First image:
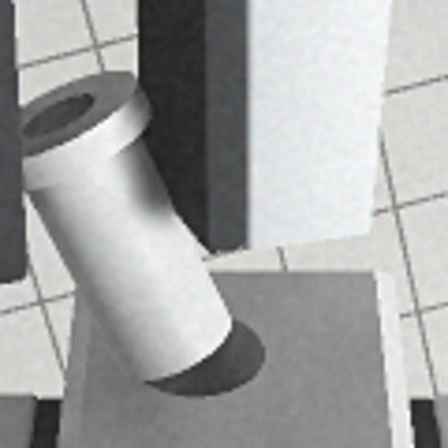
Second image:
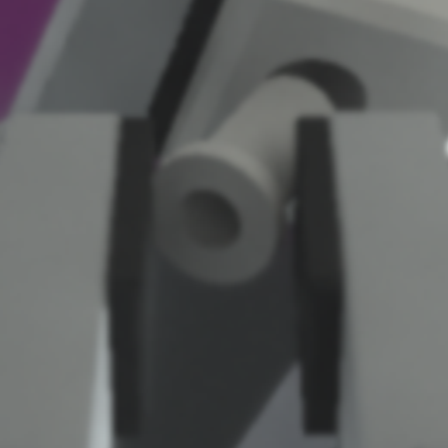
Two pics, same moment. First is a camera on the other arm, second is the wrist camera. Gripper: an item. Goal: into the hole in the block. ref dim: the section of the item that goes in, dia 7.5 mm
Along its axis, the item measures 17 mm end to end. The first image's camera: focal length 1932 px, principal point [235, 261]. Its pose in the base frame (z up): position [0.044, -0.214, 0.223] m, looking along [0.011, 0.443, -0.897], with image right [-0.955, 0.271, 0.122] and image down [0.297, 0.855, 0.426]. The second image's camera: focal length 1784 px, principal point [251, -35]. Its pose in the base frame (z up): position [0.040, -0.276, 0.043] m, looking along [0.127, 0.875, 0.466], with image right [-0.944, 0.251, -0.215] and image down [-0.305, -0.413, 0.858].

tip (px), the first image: [175, 343]
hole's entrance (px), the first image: [196, 353]
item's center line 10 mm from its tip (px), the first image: [106, 209]
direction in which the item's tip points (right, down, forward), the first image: [0.40, 0.82, 0.41]
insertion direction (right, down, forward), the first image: [0.00, 0.81, 0.58]
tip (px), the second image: [292, 120]
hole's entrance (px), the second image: [313, 100]
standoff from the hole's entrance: 0.17 cm
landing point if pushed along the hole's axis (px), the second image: [292, 105]
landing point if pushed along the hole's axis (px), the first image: [176, 365]
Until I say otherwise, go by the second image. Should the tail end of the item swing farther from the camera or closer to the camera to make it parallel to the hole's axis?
farther
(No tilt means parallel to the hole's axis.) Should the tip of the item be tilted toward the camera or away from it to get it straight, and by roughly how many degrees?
Toward the camera, 16°
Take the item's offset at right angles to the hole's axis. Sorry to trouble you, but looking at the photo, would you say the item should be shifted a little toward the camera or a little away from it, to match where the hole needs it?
toward
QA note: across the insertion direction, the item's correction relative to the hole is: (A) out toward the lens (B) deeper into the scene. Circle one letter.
A
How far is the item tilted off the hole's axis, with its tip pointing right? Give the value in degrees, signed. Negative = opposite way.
+19
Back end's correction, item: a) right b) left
a
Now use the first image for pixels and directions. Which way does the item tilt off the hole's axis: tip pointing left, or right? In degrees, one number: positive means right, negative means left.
+23
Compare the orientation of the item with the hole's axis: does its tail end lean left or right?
left
